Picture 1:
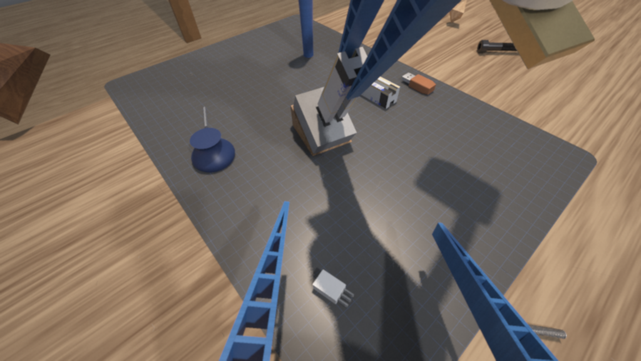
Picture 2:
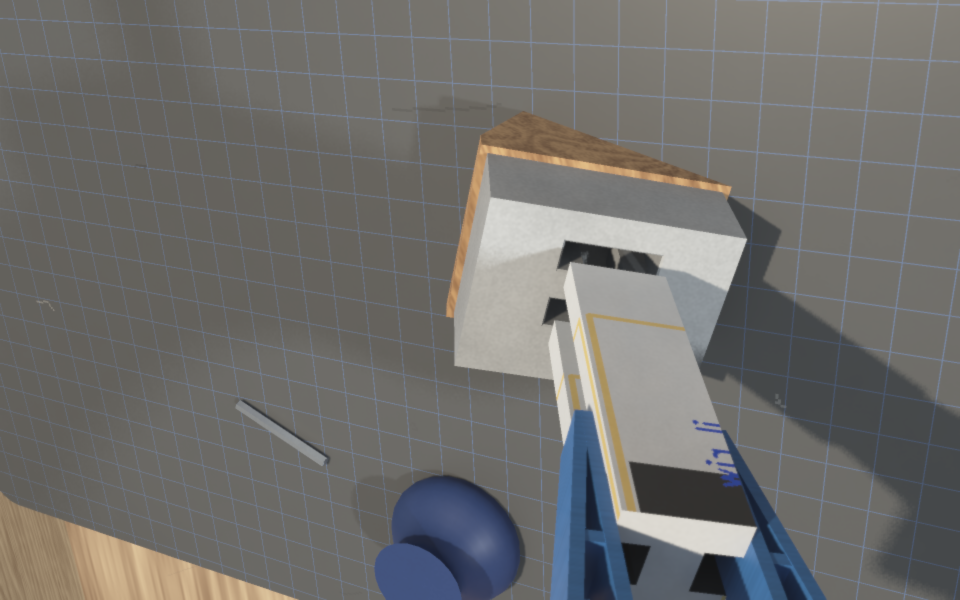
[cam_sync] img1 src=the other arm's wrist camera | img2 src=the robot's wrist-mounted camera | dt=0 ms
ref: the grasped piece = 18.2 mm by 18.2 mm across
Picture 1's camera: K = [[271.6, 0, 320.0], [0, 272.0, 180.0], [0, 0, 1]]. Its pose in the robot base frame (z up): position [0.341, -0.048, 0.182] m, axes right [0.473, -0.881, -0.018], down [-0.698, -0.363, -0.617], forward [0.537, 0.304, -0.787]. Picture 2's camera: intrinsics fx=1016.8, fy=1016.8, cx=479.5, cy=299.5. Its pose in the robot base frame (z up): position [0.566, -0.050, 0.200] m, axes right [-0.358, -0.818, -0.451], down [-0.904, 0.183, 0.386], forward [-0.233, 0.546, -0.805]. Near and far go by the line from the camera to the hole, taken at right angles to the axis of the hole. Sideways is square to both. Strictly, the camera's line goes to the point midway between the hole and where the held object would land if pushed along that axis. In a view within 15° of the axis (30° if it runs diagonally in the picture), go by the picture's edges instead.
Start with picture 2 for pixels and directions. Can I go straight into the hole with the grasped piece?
Yes. It's lined up and straight, so push it straight in.
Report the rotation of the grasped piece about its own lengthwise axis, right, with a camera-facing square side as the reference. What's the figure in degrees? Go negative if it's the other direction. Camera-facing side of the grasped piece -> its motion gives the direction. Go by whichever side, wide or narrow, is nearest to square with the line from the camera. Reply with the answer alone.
26
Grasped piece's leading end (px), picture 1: [331, 110]
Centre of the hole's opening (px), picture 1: [329, 113]
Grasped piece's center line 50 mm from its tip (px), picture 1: [348, 76]
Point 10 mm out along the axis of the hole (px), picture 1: [332, 108]
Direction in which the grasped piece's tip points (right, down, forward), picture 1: [-0.20, 0.21, 0.96]
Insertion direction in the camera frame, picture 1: [-0.19, 0.20, 0.96]
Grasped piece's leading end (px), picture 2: [605, 310]
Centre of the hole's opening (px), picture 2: [602, 291]
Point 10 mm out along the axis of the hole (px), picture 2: [608, 319]
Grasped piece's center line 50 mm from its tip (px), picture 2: [650, 490]
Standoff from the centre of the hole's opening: 6.6 mm
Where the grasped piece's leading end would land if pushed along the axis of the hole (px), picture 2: [601, 292]
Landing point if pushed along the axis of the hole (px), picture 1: [329, 113]
